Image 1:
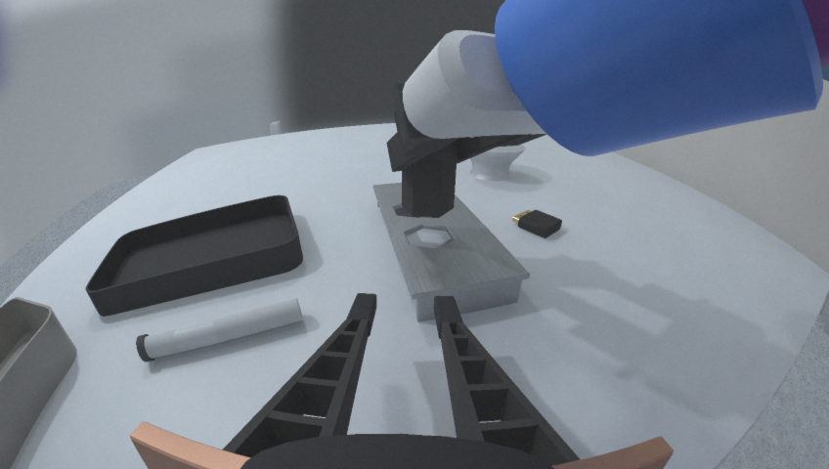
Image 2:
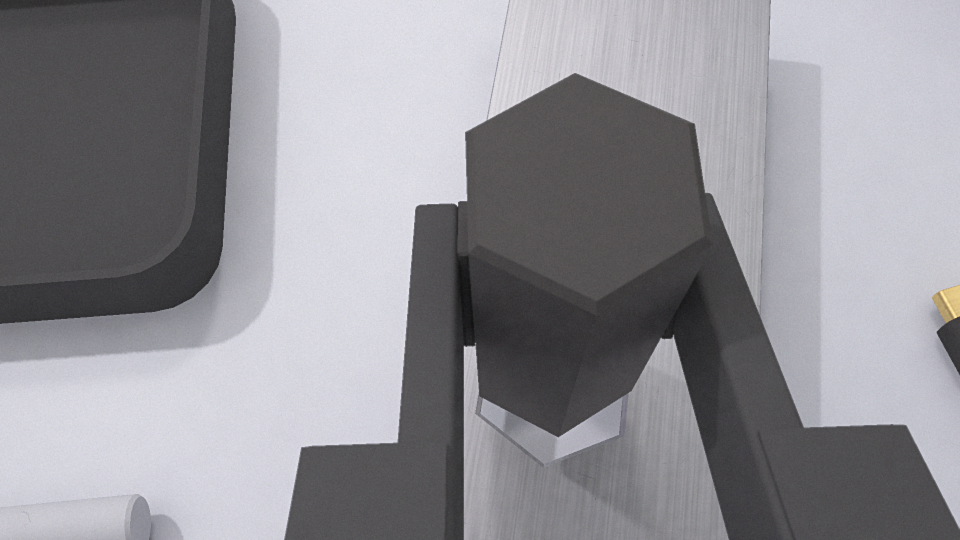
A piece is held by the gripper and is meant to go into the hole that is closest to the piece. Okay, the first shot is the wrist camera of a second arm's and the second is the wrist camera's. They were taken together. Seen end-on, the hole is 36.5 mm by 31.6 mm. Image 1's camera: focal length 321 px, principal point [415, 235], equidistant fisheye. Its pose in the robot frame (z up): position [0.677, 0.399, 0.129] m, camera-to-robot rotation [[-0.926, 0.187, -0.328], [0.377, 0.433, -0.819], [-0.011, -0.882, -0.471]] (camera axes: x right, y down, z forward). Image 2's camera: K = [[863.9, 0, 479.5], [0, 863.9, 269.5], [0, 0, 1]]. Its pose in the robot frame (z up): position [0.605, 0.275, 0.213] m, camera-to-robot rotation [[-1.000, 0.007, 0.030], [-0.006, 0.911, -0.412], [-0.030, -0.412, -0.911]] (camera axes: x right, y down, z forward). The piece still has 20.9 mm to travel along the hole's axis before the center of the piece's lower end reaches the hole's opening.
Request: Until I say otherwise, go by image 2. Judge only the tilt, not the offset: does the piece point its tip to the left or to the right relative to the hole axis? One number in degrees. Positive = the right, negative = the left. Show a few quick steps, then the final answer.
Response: Tip at [552, 353]
50 mm back along its center line: [571, 254]
If it were straight, that would be at [567, 246]
The difference has a component of 5.3 px to the right
At about 6.61 px/mm, that's 5.3 / 6.61 = 0.8 mm
Its tail end leans asin(0.8 / 50) = 1° that way, so its tip points to the left
Answer: -1
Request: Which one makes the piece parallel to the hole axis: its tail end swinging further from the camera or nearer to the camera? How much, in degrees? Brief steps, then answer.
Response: Tip at [552, 353]
50 mm back along its center line: [571, 254]
If it were straight, that would be at [567, 246]
The difference has a component of 7.4 px nearer to the camera
At about 5.92 px/mm, that's 7.4 / 5.92 = 1.2 mm
Its tail end leans asin(1.2 / 50) = 1° that way, so its tip points further from the camera
Answer: 1° further
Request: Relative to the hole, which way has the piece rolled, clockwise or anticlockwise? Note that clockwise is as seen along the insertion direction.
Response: Anticlockwise
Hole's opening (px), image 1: [429, 235]
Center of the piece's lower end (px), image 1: [427, 208]
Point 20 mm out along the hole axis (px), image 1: [429, 209]
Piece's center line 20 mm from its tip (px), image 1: [428, 180]
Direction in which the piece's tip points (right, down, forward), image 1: [-0.01, 0.87, 0.49]
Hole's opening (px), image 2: [554, 383]
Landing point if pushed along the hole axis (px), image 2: [548, 383]
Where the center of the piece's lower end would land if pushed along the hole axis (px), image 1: [427, 235]
